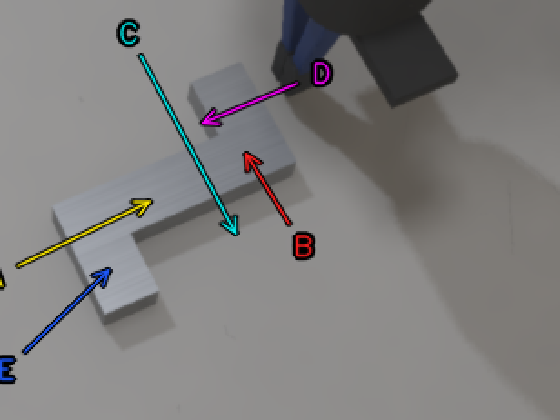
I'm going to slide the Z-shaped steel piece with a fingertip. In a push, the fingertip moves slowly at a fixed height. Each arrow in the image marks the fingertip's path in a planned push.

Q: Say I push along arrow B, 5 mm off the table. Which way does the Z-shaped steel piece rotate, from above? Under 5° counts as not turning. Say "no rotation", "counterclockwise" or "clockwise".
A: counterclockwise
